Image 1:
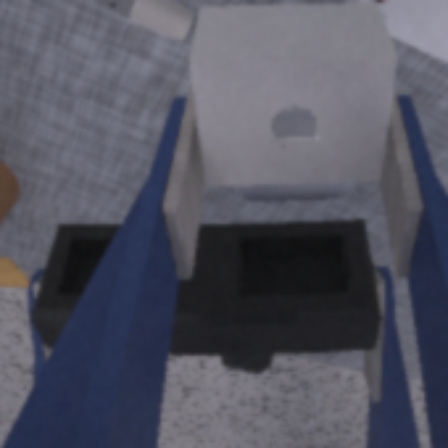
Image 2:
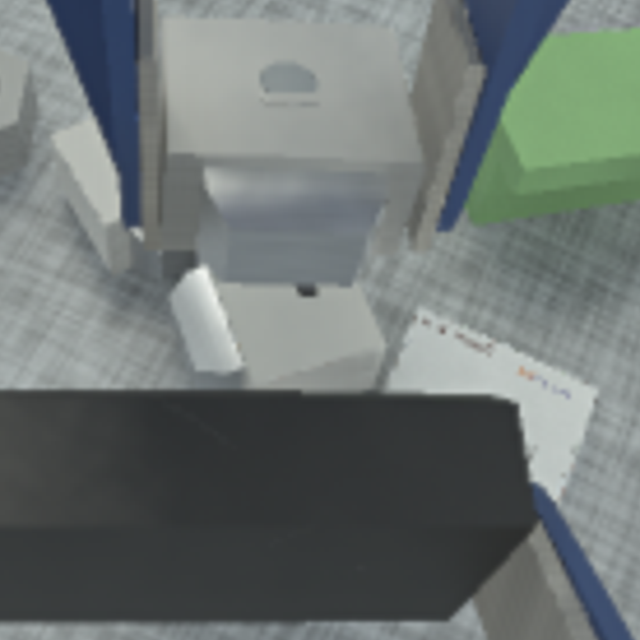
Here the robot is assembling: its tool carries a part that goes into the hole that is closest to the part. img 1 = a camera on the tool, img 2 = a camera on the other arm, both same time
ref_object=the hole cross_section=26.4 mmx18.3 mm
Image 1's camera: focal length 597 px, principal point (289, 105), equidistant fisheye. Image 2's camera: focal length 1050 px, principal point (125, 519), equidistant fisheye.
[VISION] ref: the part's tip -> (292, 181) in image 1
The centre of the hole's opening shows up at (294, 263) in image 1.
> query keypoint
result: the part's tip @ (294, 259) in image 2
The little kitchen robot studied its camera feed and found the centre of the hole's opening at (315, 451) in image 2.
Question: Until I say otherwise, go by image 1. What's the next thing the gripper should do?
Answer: It's lined up and straight, so slide it straight in.
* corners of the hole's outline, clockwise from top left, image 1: (240, 237), (344, 233), (352, 291), (238, 295)
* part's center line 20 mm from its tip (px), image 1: (291, 103)
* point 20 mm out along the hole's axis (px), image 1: (294, 206)
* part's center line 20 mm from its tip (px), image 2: (281, 146)
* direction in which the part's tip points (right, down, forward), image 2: [0.00, 0.92, -0.39]
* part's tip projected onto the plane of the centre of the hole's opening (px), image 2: (312, 450)
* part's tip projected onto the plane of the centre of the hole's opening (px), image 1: (292, 264)
